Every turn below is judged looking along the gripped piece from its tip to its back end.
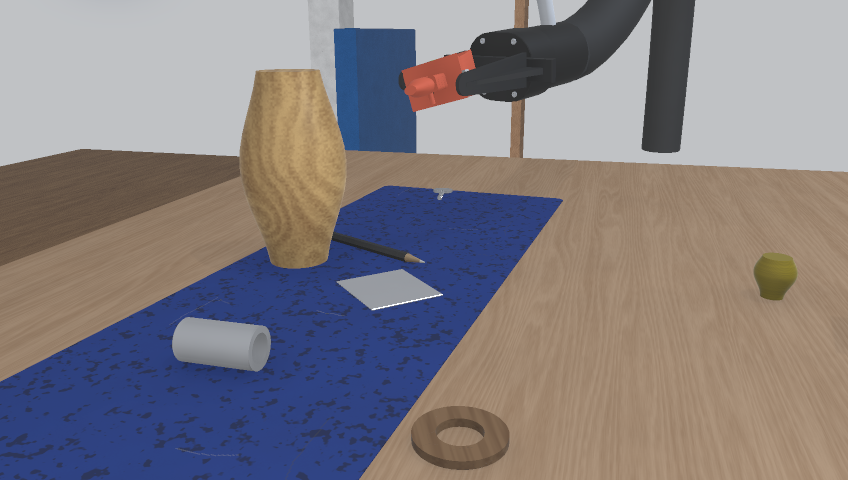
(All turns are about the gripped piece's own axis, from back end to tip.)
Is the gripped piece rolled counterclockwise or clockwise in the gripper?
Counterclockwise
